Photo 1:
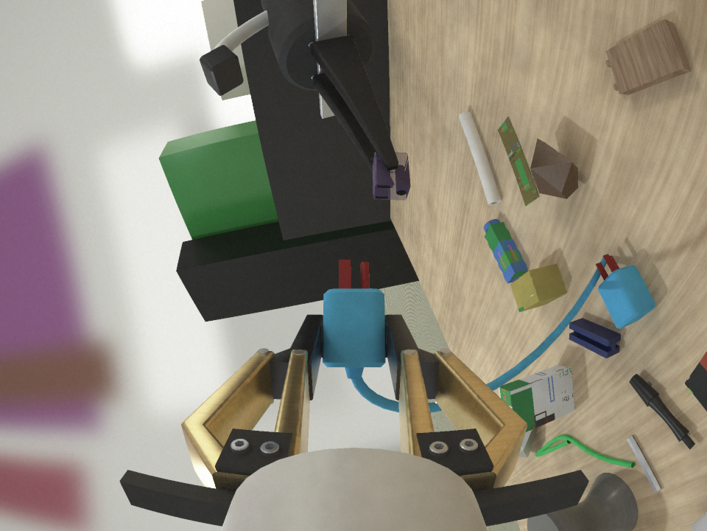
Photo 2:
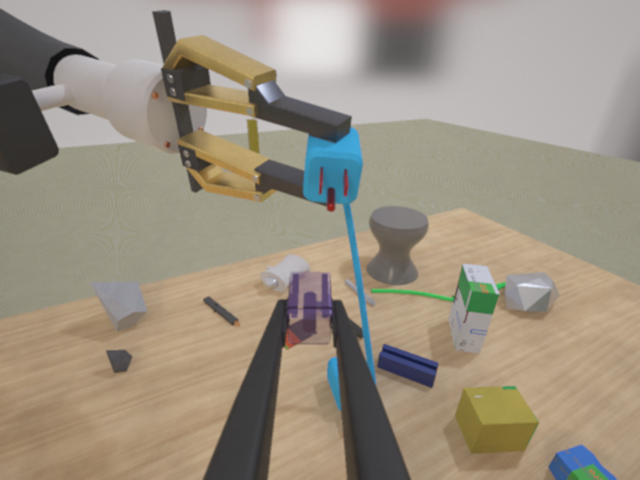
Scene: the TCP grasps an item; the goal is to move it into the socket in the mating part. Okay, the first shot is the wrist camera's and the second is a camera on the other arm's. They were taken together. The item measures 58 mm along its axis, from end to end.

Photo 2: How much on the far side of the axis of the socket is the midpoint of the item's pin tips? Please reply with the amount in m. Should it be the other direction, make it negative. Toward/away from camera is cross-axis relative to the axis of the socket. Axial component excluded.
-0.0207

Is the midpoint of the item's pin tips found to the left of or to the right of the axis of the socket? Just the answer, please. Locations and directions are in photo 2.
Right

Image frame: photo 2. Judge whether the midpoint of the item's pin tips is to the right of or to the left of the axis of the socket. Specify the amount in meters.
0.0116 m right

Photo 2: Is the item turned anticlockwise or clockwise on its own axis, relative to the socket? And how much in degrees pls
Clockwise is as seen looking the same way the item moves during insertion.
3.0° anticlockwise

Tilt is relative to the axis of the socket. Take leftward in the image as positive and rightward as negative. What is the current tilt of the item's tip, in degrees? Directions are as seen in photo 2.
2.1°

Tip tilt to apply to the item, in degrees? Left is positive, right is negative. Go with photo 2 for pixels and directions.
-2.1°
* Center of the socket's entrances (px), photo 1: (391, 192)
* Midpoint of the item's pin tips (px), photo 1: (354, 262)
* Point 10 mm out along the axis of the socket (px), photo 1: (392, 207)
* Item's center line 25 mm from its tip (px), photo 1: (354, 306)
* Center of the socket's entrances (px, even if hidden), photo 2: (310, 287)
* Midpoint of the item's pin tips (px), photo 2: (332, 199)
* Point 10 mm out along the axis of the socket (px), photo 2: (310, 271)
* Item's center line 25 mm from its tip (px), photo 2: (332, 174)
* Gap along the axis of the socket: 0.0399 m
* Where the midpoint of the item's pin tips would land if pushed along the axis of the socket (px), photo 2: (336, 253)
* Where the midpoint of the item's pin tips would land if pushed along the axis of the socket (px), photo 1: (354, 200)
